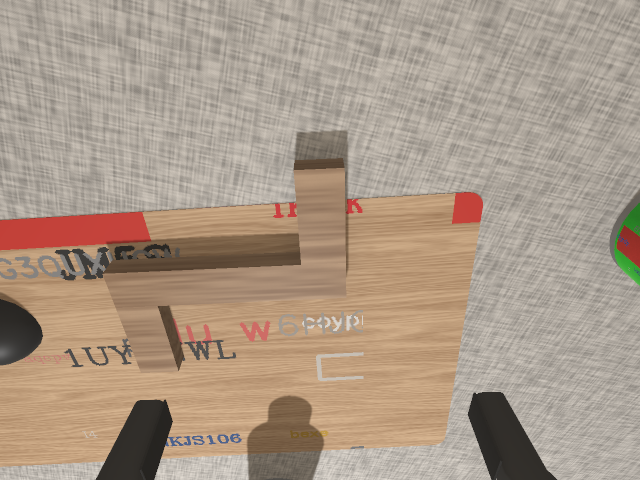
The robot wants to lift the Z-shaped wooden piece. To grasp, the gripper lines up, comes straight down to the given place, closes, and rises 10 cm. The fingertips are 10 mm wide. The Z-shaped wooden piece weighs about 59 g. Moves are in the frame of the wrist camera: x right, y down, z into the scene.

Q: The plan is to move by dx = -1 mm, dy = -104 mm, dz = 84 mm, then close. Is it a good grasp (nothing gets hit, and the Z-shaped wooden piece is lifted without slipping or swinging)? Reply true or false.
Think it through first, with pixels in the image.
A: Open fingertips: (229, 133) and (408, 130)
Their height above the table: 8 mm
Way in: clear.
Between the pads: nothing. They close 12 mm to the side of it.
Answer: false

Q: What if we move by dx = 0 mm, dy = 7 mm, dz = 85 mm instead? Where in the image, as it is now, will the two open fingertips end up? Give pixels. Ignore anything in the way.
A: (231, 354) and (409, 350)

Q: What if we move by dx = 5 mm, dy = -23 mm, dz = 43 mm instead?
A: (221, 310) and (444, 305)

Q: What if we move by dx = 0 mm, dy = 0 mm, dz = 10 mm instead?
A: (180, 399) and (459, 392)
